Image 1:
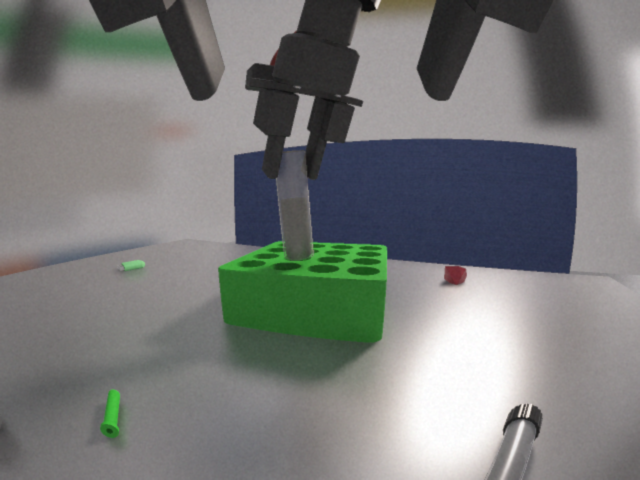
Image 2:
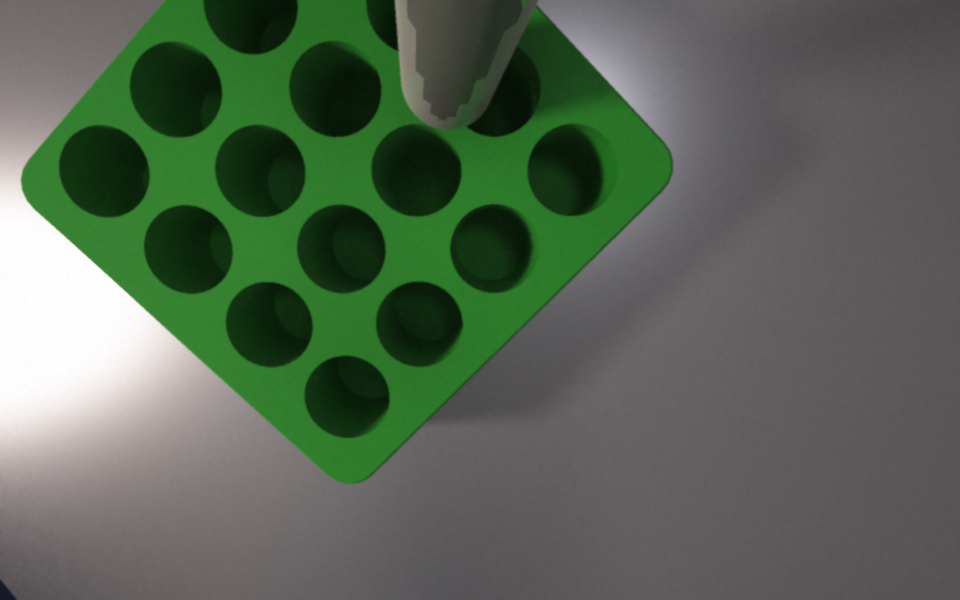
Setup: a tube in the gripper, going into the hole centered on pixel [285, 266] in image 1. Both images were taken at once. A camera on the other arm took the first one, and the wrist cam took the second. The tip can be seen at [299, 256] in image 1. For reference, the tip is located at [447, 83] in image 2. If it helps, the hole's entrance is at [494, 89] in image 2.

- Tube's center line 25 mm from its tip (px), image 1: [296, 229]
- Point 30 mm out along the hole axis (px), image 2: [497, 58]
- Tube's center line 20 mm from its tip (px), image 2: [452, 58]
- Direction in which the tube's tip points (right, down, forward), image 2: [-0.12, -0.08, 0.99]
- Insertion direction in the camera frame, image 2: [0.00, -0.14, 0.99]
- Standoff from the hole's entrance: 7.1 mm
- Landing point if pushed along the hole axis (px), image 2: [448, 90]
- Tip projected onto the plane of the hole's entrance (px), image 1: [299, 264]
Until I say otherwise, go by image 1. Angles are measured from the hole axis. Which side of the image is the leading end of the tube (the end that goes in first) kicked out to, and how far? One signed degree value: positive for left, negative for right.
-5°
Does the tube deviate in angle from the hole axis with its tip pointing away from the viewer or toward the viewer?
Away
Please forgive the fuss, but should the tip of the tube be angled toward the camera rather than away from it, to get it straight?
Yes
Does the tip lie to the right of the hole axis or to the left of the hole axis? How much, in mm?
12.4 mm right
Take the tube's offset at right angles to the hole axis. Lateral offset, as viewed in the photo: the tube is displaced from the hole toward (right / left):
Right
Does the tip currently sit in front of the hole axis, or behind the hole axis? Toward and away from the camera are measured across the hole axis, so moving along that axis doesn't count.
Behind
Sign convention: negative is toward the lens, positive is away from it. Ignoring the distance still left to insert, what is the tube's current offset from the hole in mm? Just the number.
6.2
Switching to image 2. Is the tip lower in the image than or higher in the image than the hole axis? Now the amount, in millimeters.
0.3 mm lower
